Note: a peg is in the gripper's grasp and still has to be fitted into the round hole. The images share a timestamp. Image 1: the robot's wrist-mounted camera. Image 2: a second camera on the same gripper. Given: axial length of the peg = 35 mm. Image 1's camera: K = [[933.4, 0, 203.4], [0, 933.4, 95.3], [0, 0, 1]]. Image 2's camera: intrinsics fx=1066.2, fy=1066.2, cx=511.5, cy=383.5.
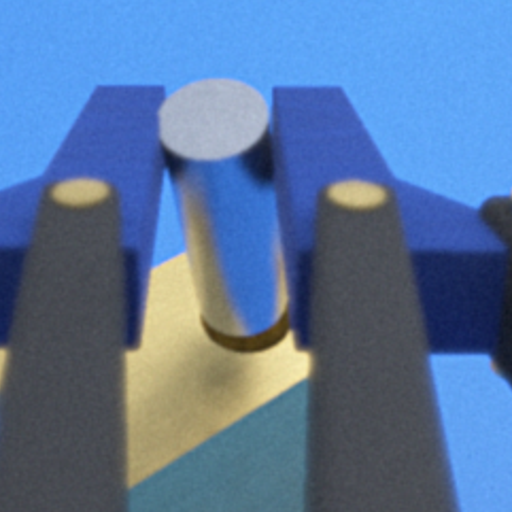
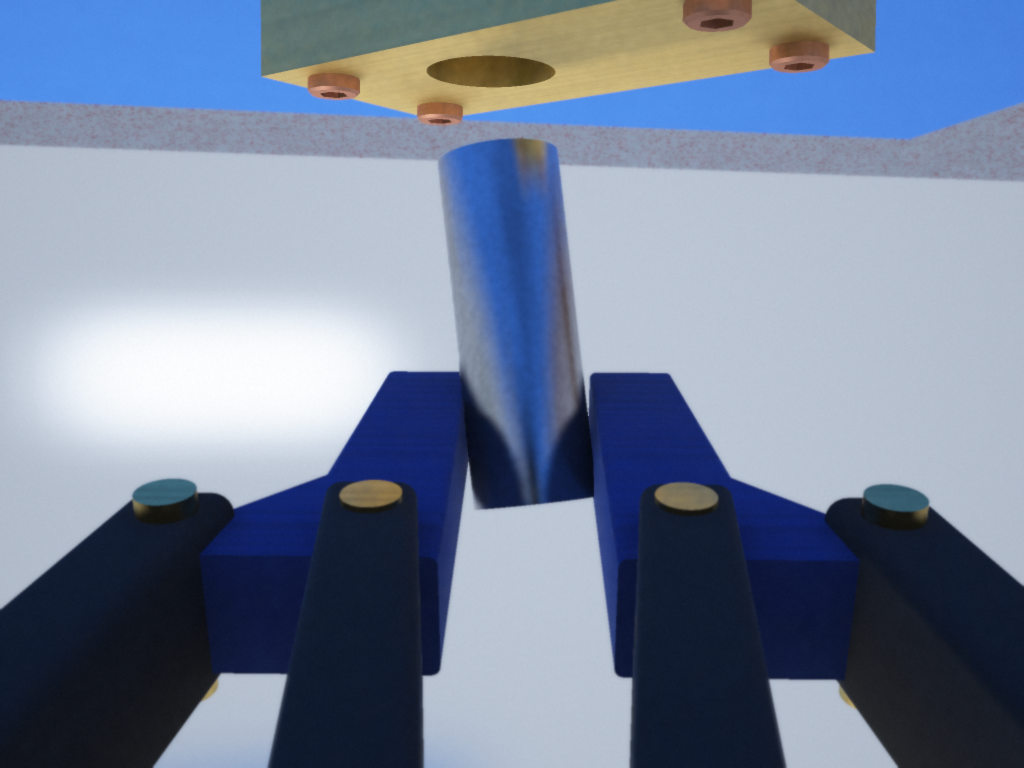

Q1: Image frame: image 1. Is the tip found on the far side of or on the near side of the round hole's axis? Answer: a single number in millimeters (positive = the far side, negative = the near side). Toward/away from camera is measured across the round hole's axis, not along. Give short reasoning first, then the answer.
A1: Image 1: tip at (242,295), round hole at (246,315)
Image 2: tip at (497,158), round hole at (491,72)
Let g be the gap along the axis, d the offset away from image 1's camera, and s the offset to the right in image 1
s ≈ -0.7 mm
In image 1 it looks 2.6 mm out along the axis: 0.64 g + 0.77 d = 2.6
In image 2 it looks 8.4 mm out along the axis: 0.97 g + 0.23 d = 8.4
Solving: g = 9.8 mm, d = -4.8 mm
Final answer: -4.8
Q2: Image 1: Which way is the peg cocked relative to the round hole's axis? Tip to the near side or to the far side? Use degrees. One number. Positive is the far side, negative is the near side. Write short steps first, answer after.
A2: If it were straight, the peg would be seen about 41° from end-on
It's seen about 33° from end-on
Its back end leans 41 - 33 = 8° to the near side, so its tip points to the far side
Final answer: +8
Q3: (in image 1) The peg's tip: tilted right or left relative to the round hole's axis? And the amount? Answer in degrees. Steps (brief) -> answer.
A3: Tip at (242,295)
30 mm back along its center line: (217,148)
If it were straight, that would be at (247,124)
The difference has a component of 28.6 px left
At about 8.69 px/mm, that's 28.6 / 8.69 = 3.3 mm
Its back end leans asin(3.3 / 30) = 6° that way, so its tip points right
Final answer: 6° right
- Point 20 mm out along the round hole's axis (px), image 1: (250,217)
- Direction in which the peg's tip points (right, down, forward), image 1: [0.12, 0.71, 0.70]
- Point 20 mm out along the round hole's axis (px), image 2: (490,261)
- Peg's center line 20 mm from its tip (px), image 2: (519,352)
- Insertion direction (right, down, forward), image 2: [0.01, -1.00, -0.05]
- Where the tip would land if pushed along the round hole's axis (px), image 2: (498,61)
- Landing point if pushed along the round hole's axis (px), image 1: (240,341)
